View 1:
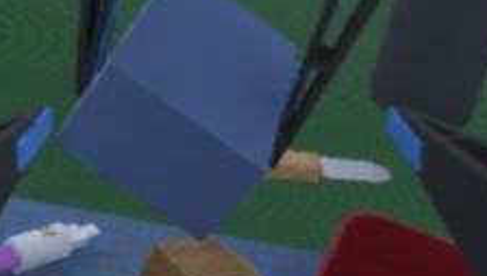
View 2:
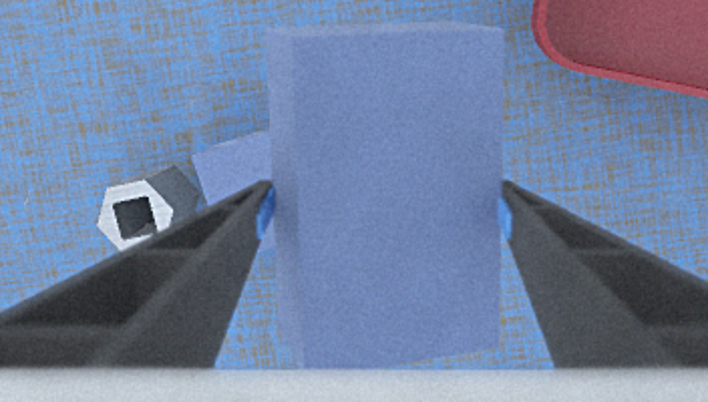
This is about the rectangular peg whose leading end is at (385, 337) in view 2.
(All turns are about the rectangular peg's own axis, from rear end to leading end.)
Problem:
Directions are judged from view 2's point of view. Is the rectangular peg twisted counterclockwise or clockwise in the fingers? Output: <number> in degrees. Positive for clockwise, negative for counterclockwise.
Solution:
-18
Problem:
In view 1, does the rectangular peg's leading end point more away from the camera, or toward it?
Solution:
toward
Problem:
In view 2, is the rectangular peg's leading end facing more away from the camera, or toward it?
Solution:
away
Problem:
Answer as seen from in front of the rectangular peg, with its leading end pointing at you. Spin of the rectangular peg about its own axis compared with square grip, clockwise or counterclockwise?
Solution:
clockwise
